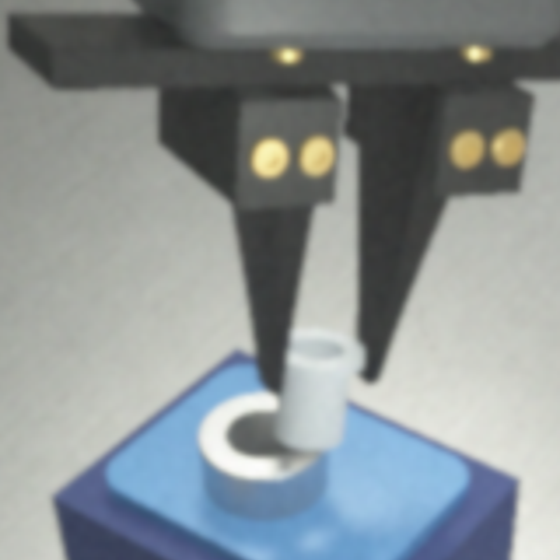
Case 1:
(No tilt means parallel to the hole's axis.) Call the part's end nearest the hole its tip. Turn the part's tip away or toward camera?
away
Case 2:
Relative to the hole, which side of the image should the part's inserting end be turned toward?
Right
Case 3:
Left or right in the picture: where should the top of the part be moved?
Left
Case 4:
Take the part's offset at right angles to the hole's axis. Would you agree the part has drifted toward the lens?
Yes
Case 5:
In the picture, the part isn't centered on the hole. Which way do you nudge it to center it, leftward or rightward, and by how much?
Leftward, 8.6 mm
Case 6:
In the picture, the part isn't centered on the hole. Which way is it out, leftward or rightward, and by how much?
Rightward, 8.6 mm
